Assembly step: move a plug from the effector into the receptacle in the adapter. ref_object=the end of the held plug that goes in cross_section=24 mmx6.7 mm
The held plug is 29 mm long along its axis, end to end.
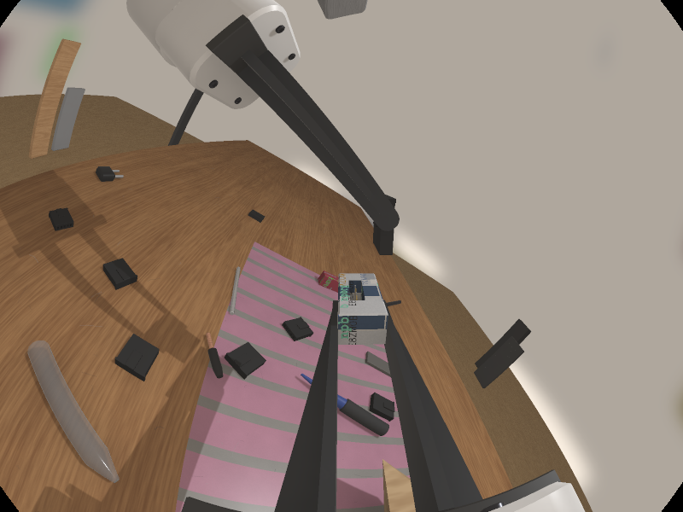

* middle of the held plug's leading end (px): (381, 248)
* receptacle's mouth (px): (356, 289)
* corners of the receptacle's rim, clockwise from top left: (348, 280), (361, 280), (365, 300), (350, 300)
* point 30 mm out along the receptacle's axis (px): (357, 232)
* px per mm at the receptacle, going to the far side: 0.8
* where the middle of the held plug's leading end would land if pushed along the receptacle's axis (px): (380, 279)
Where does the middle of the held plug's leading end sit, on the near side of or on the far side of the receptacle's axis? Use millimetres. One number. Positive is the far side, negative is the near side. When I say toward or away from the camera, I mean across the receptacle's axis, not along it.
15
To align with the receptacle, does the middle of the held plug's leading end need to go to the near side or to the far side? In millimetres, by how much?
near side, 15 mm
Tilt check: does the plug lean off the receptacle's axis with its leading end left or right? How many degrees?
0°
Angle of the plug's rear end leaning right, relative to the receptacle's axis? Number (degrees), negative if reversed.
0
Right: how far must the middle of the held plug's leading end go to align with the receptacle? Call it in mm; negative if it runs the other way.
-13
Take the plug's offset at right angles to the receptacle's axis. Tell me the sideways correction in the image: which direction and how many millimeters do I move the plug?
Left, 13 mm
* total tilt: 1°
